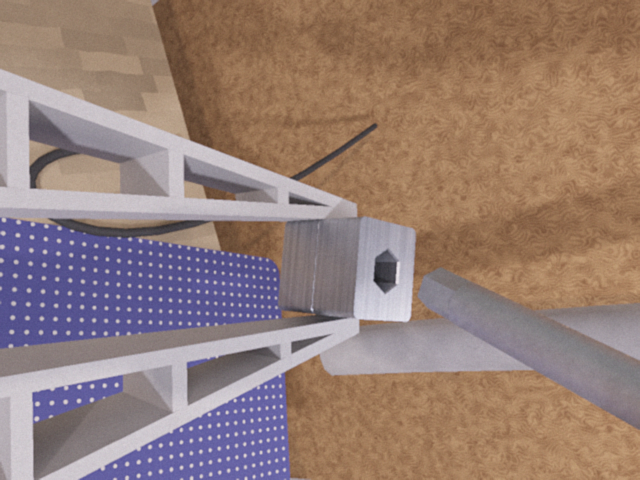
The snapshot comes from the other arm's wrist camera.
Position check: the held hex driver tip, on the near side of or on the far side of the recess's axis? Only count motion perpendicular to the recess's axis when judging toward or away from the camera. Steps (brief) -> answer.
Tip at (432,286), recess at (386,271)
Gap along the axis ≈ 9.2 mm
Pushed straight in, it lands at (397,284)
Its miss has a component of 11.5 px to the far side
Scale that way ≈ 2.68 px/mm
Offset = 11.5 / 2.68 = 4.3 mm
Answer: Far side
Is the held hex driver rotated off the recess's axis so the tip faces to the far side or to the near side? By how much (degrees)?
Far side, 12 degrees
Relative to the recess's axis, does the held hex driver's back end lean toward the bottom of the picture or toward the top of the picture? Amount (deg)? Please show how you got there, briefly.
Tip at (432,286)
30 mm back along its center line: (549,347)
If it were straight, that would be at (574,294)
The difference has a component of 53.5 px toward the bottom of the picture
At about 5.68 px/mm, that's 53.5 / 5.68 = 9.4 mm
Its back end leans asin(9.4 / 30) = 18° that way, so its tip points toward the top of the picture
Answer: Down, 18 degrees
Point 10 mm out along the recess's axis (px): (424,272)
